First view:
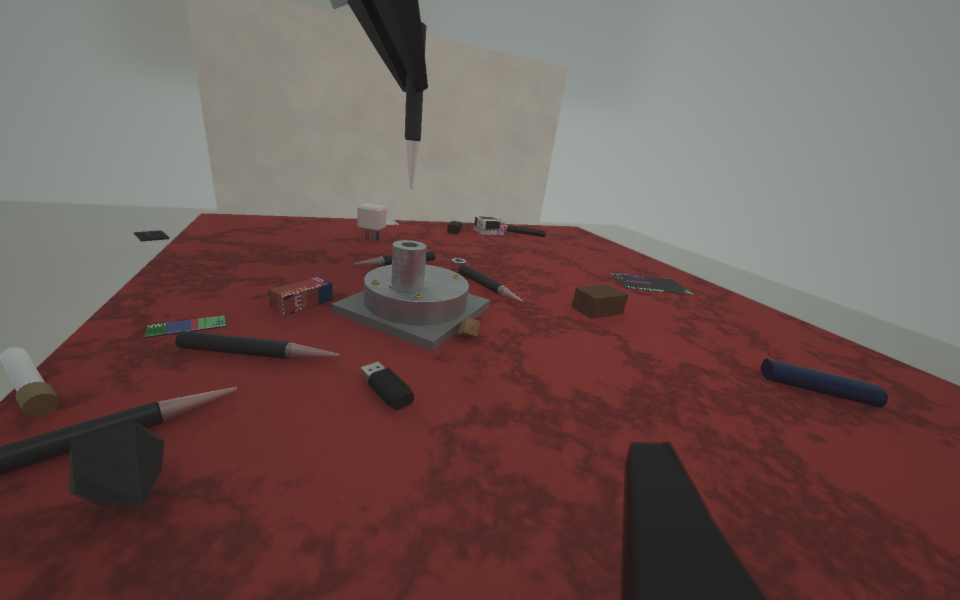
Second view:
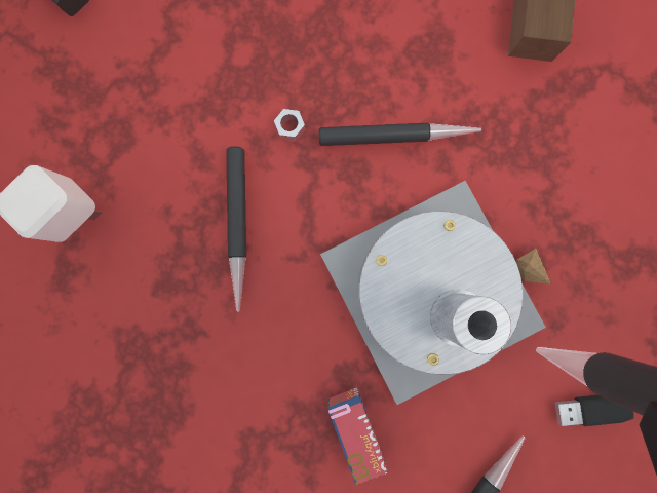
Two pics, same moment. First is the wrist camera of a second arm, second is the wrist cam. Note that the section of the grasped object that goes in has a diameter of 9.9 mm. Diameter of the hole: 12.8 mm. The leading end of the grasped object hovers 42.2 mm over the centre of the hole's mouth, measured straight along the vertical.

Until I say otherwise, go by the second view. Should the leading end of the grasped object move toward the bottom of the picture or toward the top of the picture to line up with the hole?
Up
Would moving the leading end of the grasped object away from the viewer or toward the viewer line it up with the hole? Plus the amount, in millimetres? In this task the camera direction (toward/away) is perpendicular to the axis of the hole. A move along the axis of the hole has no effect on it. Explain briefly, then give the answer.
The second view: leading end at (538, 350), hole at (482, 325)
The first view: leading end at (410, 188), hole at (409, 244)
Let g be the gap along the axis, d the offset away from the second view's camera, and s the offset downward in the second view
s ≈ 2.0 mm
In the second view it looks 18.6 mm out along the axis: 0.36 g + 0.93 d - 0.01 s = 18.6
In the first view it looks 39.5 mm out along the axis: 0.96 g - 0.27 d - 0.04 s = 39.5
Solving: g = 42.3 mm, d = 3.7 mm
So: Toward, 3.7 mm
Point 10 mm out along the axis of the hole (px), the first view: (410, 231)
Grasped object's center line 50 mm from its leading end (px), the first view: (413, 109)
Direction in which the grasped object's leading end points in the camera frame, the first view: [-0.11, 0.91, 0.40]
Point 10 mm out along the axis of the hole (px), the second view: (491, 328)
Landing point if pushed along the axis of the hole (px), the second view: (489, 332)
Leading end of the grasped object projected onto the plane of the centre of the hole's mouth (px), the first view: (407, 246)
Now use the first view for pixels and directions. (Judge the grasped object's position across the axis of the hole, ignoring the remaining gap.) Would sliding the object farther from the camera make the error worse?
No
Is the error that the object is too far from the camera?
No
